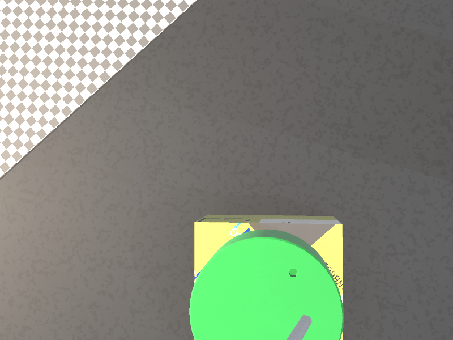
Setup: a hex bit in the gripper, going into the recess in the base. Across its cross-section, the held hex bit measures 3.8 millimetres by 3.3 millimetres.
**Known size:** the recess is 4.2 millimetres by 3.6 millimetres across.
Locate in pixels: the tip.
(306,320)
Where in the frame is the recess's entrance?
(293,272)
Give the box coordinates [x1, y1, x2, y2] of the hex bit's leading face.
[300, 314, 312, 326]
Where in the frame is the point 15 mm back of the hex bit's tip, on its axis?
(296,336)
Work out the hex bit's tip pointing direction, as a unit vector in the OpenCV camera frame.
[0.35, 0.03, 0.94]
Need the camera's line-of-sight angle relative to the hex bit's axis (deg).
20 degrees
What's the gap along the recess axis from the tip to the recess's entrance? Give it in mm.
Unclear from nearly end-on: probably 55 to 77 mm. A side view would settle it.
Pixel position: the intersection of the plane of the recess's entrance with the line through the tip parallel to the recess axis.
(298,273)
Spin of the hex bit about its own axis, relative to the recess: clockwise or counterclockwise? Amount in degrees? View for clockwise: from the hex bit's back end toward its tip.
Unclear from this view: somewhere between 16 degrees clockwise and 12 degrees counterclockwise. A closer look or another angle would help.
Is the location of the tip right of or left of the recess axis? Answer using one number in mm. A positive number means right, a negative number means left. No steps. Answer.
2
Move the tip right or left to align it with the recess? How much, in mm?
Left, 2 mm
